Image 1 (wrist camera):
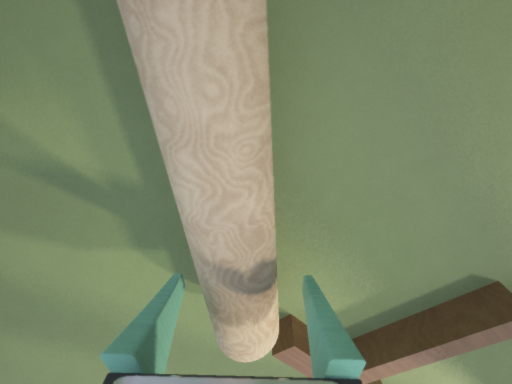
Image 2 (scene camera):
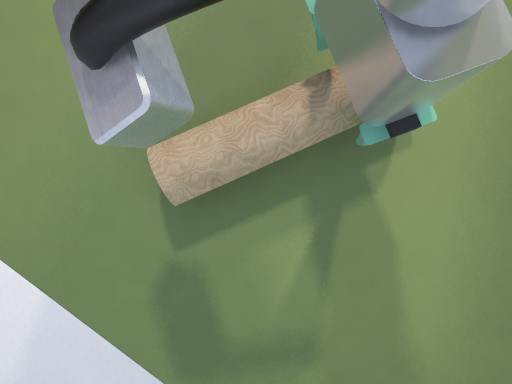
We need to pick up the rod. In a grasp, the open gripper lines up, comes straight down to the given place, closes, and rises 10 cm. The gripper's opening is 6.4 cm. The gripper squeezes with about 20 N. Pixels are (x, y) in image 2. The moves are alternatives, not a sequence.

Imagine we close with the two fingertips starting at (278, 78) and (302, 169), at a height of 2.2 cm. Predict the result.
It's held firmly, and lifts cleanly.

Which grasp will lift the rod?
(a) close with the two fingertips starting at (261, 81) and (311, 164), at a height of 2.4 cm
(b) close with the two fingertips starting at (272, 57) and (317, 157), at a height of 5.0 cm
(a)

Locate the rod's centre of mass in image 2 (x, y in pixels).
(287, 122)

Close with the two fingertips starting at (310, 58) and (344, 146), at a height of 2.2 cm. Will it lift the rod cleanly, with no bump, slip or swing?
Yes.

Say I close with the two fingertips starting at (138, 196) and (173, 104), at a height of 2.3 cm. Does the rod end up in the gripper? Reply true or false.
false

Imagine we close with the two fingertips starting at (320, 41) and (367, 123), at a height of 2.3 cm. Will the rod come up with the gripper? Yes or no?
Yes

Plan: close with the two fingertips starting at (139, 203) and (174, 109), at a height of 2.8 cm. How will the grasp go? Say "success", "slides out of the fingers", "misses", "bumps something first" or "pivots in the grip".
slides out of the fingers

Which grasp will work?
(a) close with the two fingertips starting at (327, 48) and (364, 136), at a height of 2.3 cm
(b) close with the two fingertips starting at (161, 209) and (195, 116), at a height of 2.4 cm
(a)

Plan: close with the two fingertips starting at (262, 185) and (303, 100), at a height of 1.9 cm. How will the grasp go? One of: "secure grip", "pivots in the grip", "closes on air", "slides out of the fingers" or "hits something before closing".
hits something before closing

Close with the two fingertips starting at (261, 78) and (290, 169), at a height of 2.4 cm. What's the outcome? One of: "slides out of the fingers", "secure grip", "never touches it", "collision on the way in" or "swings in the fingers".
secure grip
